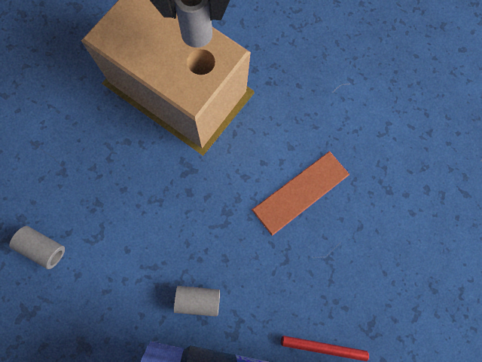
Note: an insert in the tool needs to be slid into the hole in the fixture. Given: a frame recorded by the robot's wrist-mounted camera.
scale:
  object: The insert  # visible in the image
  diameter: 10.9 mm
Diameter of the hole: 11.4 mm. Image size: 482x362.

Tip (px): (196, 33)
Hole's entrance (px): (201, 61)
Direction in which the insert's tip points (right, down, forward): [-0.02, 0.24, 0.97]
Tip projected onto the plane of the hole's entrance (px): (201, 64)
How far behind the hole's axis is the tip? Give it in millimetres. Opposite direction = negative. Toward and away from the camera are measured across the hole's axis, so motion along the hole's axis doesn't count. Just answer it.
-1
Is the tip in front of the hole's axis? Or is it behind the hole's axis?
In front
